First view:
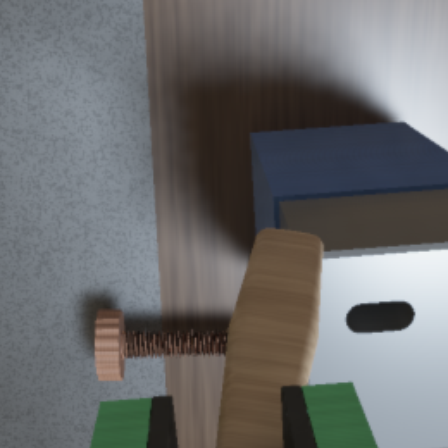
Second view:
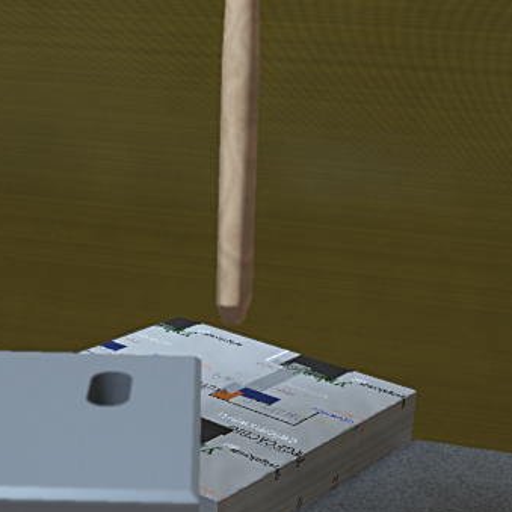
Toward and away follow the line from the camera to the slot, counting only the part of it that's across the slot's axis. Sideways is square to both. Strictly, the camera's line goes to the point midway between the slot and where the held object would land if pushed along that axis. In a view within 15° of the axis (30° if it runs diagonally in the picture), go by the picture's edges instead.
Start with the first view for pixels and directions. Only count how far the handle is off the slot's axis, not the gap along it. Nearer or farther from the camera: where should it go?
farther

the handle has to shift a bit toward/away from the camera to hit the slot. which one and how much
away, 28 mm

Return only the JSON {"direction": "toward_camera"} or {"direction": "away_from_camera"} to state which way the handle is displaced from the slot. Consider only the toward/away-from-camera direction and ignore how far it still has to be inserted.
{"direction": "toward_camera"}

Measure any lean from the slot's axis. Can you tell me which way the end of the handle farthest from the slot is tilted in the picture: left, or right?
Left

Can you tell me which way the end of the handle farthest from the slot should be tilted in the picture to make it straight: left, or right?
Right

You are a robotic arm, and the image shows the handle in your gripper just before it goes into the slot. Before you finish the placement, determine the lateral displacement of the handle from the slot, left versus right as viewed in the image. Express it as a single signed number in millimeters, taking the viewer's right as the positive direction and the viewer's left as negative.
-10 mm

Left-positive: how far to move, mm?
-10 mm

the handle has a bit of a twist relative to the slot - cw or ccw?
cw

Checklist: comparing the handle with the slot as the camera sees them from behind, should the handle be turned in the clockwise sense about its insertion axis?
No
